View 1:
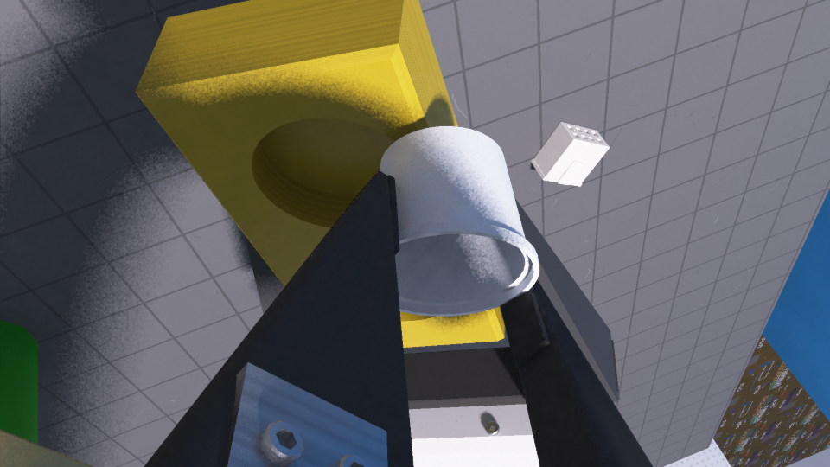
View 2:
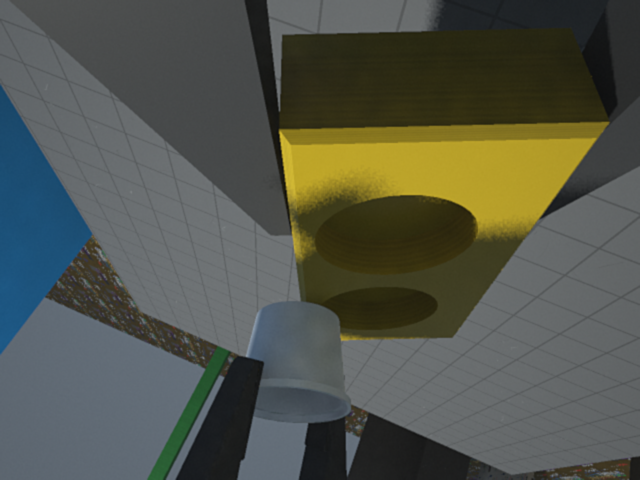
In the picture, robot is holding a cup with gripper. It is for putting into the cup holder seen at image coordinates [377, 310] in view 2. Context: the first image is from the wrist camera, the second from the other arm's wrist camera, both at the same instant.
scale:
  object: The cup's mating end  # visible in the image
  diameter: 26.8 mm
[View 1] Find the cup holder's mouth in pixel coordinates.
(335, 178)

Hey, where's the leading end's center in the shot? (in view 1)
(442, 166)

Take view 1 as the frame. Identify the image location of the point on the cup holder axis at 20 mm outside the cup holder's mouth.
(323, 250)

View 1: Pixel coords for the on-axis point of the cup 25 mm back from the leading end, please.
(448, 268)

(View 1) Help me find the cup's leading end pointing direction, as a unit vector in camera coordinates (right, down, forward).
[-0.03, -0.85, 0.52]

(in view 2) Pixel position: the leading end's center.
(297, 320)

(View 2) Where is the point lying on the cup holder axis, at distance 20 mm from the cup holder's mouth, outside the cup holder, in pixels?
(382, 373)

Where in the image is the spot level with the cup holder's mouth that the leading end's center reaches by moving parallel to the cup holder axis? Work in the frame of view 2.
(298, 314)

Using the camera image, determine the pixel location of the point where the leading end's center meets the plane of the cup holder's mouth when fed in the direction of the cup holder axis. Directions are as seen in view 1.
(442, 159)

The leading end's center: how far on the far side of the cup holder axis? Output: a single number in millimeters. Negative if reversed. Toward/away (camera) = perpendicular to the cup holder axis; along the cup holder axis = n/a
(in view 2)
0.8

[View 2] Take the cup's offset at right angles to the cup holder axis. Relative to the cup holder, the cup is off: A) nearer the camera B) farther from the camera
B

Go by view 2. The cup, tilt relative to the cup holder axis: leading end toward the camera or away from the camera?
away

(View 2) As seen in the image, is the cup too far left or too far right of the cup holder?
Too far left

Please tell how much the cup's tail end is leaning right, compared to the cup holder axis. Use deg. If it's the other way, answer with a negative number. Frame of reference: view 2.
-4

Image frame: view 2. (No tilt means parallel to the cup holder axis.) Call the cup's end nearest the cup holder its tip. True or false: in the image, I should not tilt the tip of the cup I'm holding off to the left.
False

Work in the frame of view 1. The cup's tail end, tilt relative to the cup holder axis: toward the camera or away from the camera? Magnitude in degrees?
away, 4 degrees

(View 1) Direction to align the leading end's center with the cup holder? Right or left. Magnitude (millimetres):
left, 23.2 mm
